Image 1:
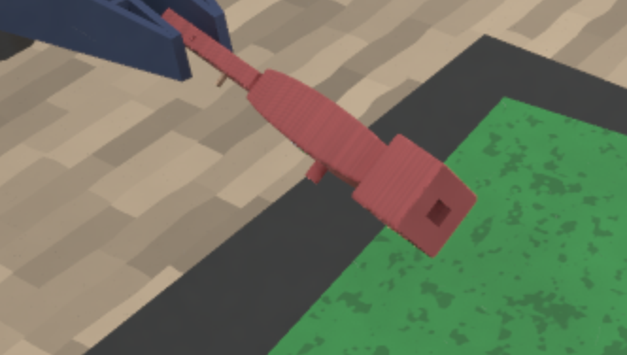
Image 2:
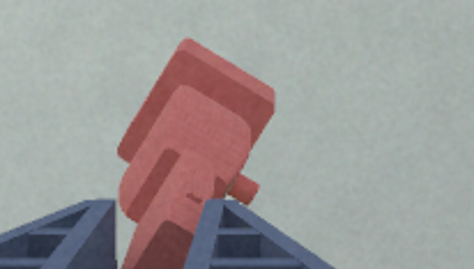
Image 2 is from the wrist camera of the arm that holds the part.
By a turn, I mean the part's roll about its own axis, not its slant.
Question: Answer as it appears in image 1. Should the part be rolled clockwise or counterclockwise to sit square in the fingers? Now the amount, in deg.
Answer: Clockwise, 32°
